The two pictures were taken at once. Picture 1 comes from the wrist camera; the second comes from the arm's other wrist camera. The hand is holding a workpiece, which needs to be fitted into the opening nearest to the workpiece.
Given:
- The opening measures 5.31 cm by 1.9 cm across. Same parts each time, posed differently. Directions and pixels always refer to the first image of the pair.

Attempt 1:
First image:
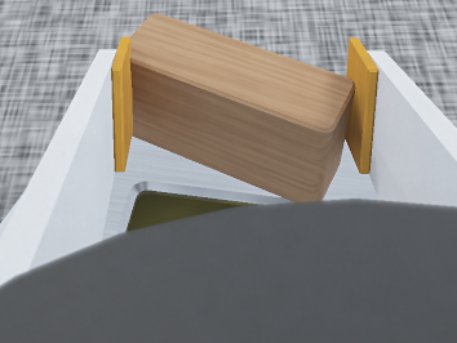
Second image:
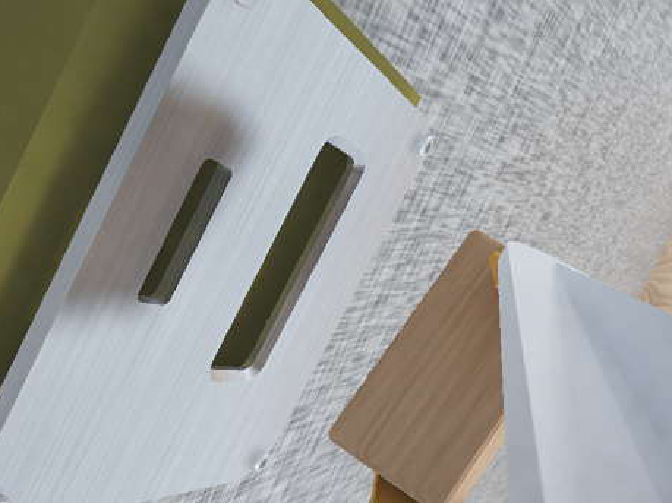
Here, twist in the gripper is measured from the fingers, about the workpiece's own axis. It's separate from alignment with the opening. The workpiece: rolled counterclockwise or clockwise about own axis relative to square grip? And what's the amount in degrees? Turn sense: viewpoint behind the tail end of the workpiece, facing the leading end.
Clockwise, 27°
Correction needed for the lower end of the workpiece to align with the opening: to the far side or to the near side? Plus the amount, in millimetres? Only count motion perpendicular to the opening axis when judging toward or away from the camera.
Near side, 2 mm
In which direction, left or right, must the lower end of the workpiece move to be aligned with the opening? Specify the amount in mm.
Left, 2 mm
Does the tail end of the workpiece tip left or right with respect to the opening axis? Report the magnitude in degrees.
Right, 3°
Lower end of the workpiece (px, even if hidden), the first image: (230, 145)
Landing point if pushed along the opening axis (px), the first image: (231, 218)
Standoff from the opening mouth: 30 mm

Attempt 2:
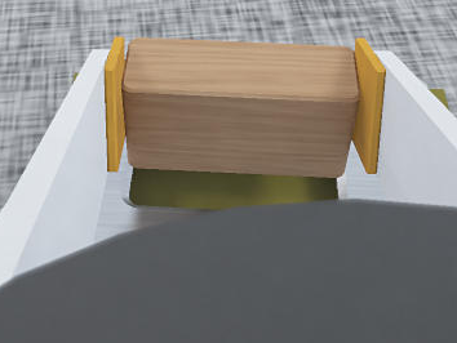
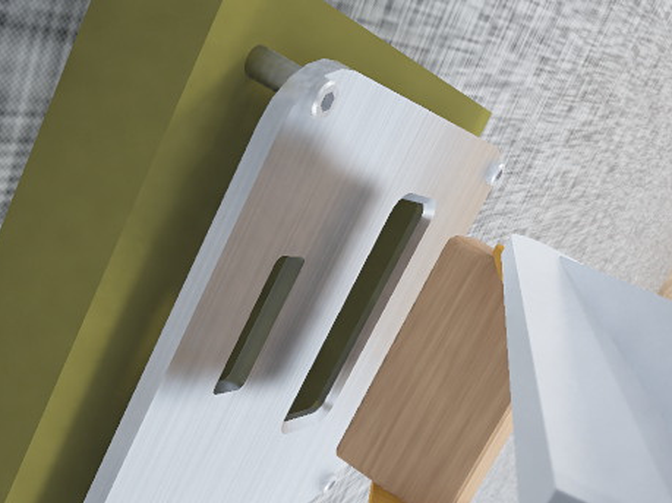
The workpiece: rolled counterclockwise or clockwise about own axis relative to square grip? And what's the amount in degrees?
Clockwise, 3°
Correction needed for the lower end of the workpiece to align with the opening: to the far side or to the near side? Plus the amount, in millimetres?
0 mm
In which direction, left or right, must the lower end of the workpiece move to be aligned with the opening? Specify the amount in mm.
0 mm
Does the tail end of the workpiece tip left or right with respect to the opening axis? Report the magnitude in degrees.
0°
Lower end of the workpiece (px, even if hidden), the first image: (236, 146)
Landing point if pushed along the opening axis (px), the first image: (234, 175)
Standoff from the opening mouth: 12 mm

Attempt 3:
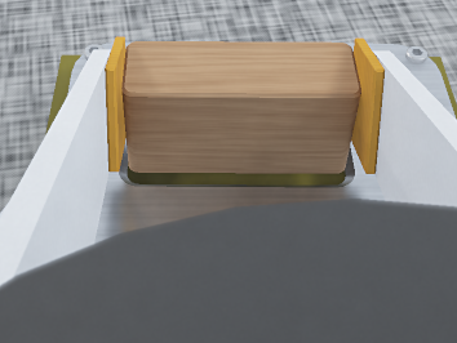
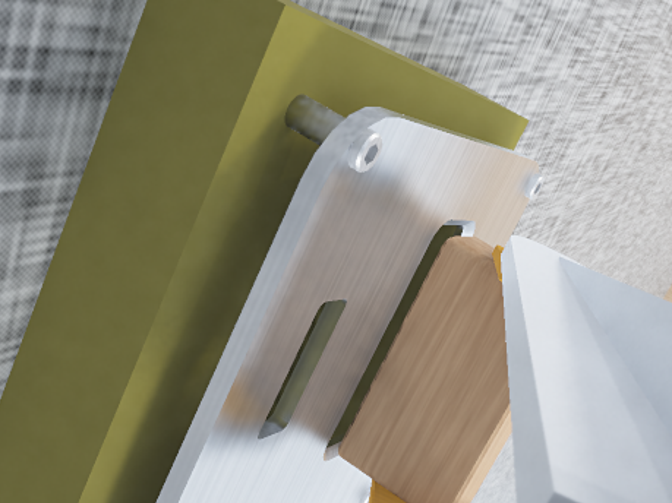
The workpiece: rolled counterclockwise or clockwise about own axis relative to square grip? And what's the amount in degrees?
0°
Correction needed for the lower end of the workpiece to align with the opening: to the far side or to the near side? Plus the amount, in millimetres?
0 mm
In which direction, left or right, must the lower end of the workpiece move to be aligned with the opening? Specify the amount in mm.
0 mm
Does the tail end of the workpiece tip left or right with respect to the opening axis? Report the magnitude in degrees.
0°
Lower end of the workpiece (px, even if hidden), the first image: (236, 146)
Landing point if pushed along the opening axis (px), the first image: (235, 149)
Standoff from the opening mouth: 1 mm

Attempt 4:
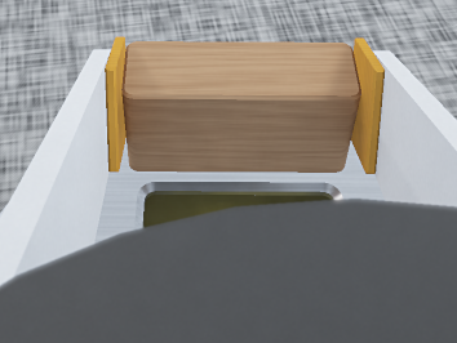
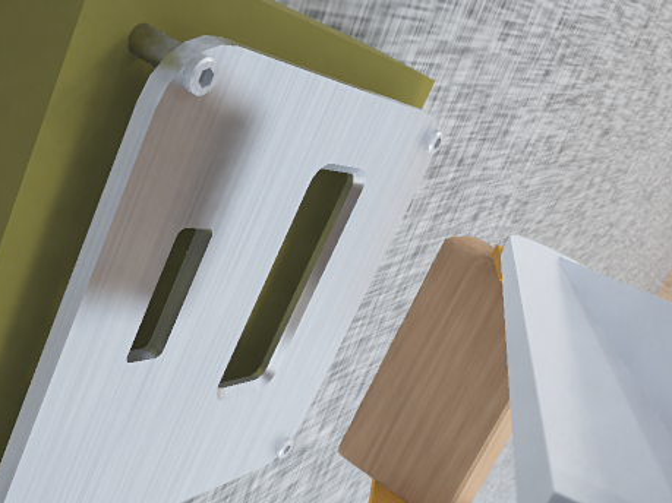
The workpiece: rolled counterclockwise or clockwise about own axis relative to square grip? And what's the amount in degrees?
0°
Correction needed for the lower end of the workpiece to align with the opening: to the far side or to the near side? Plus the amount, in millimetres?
Near side, 1 mm
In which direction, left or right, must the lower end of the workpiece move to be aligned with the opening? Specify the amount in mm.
Right, 2 mm
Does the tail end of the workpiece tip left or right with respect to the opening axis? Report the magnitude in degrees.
0°
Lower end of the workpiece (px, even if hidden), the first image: (235, 144)
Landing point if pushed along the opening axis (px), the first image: (231, 212)
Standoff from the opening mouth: 29 mm
